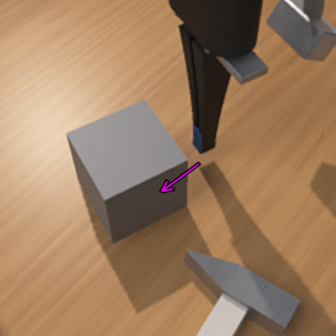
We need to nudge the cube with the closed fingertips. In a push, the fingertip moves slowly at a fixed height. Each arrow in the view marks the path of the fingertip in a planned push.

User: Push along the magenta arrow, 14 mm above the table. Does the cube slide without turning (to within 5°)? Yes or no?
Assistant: No
